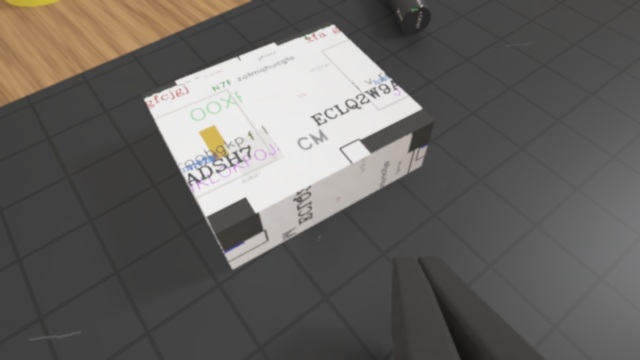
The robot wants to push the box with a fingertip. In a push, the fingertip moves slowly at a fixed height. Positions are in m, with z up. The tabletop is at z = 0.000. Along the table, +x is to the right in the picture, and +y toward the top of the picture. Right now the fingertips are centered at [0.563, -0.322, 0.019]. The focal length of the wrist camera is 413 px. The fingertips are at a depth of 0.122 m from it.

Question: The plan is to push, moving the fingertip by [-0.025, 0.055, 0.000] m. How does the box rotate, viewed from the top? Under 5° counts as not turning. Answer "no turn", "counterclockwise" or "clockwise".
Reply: counterclockwise

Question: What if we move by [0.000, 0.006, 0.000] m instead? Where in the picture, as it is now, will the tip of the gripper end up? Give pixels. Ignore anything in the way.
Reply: [413, 271]

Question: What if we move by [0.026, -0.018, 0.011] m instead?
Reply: [539, 346]

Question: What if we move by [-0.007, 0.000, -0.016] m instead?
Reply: [387, 308]

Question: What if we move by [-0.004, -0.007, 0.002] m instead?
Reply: [408, 314]
